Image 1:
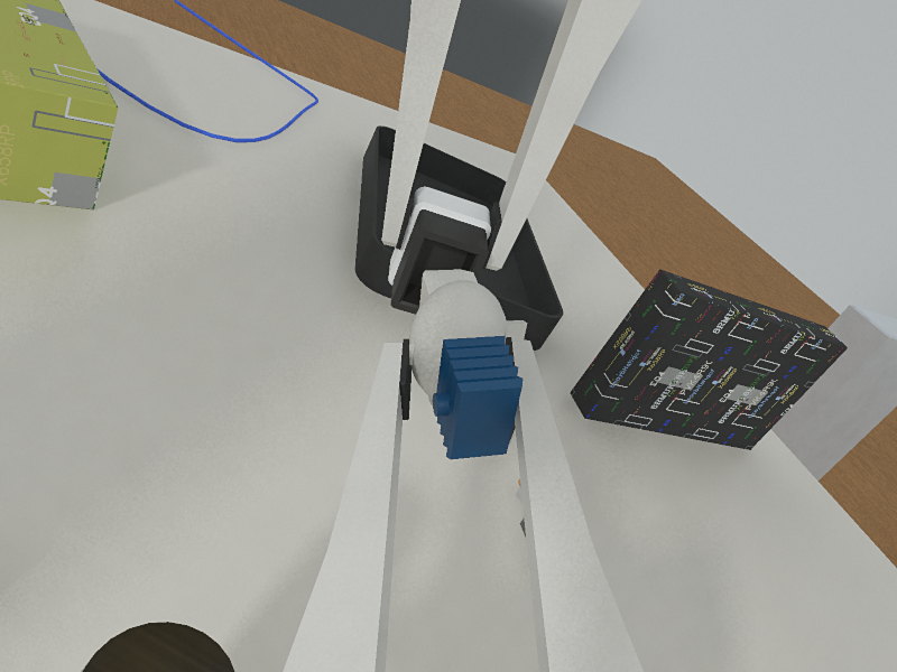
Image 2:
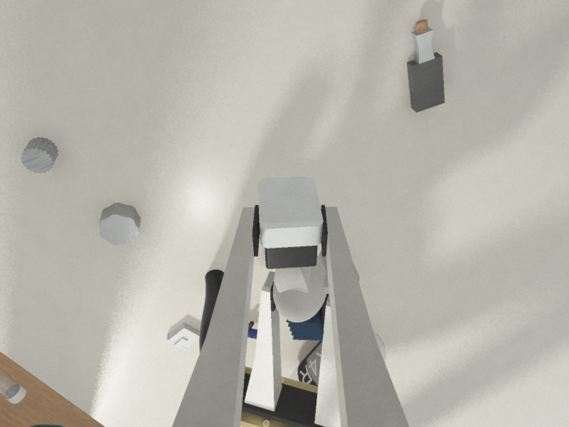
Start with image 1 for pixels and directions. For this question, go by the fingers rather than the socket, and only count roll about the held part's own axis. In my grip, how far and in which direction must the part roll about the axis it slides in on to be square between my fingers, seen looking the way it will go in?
7° counterclockwise
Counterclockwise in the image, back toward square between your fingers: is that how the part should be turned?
Yes
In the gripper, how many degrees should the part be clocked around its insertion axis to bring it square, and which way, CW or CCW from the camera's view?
7° CCW
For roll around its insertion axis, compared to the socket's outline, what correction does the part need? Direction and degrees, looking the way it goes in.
Clockwise 14°
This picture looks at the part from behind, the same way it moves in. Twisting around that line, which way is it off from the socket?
Counterclockwise.
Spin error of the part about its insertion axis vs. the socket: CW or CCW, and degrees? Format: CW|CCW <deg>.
CCW 14
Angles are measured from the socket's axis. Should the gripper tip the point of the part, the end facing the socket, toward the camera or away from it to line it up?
Away from it
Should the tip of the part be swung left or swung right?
It should be swung right.
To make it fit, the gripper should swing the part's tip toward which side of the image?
Right
